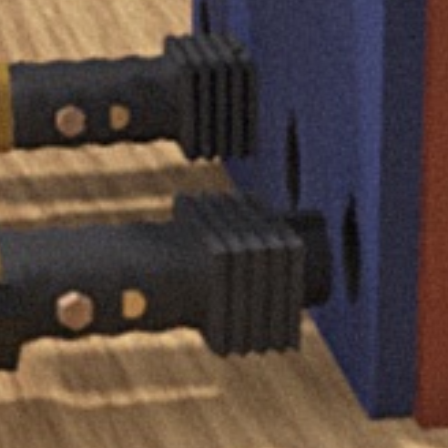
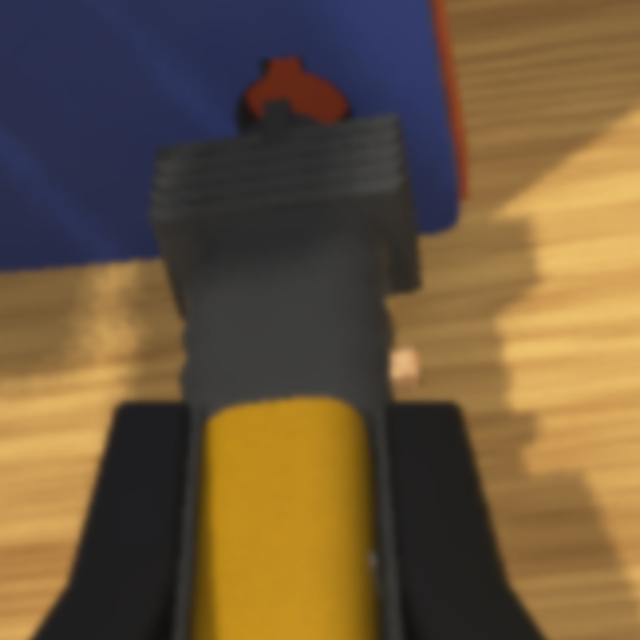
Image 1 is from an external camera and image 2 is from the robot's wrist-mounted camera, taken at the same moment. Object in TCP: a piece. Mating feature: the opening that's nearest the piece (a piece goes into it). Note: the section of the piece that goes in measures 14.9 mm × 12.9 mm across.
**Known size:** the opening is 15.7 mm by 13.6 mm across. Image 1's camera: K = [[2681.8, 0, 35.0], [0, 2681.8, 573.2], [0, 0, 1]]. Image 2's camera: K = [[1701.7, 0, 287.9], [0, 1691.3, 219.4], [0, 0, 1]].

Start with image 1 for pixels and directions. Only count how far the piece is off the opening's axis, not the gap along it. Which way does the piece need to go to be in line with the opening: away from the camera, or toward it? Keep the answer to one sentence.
It needs to go toward the camera.
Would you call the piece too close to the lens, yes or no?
No
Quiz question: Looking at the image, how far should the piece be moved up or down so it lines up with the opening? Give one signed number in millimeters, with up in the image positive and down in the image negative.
+1.3 mm
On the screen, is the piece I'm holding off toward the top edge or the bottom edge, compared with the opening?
bottom
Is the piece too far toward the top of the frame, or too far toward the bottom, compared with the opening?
Too far toward the bottom
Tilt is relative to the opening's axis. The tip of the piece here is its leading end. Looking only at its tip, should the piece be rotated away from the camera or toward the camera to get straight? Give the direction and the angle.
Toward the camera, 5°
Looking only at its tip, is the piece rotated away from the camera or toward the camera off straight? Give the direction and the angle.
Away from the camera, 5°
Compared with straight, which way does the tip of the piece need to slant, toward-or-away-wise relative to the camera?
Toward the camera
